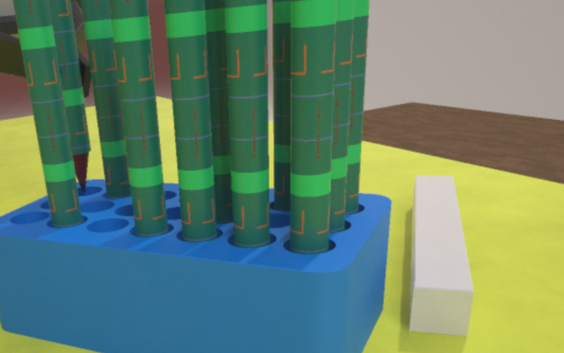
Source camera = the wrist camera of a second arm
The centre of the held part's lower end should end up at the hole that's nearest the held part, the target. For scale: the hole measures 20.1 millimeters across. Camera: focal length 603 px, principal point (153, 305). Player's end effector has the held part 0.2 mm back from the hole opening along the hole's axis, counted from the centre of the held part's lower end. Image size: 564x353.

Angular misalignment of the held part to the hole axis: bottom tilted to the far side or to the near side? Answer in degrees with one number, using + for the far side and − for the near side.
0
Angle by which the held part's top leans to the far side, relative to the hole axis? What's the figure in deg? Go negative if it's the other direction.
0
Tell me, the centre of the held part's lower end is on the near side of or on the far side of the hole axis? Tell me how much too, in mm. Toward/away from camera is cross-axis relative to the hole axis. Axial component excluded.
Can't tell exactly from this view: somewhere between 9 mm to the near side and 1 mm to the far side. I'd look again from closer, or from another side.
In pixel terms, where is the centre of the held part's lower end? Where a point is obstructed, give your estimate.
(83, 191)
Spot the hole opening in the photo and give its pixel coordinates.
(84, 191)
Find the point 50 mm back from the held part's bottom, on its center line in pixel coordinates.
(70, 98)
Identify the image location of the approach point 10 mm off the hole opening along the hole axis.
(82, 173)
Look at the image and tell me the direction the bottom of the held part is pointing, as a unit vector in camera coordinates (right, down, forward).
[0.10, 0.89, 0.44]
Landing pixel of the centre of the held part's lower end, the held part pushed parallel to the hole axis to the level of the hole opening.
(83, 192)
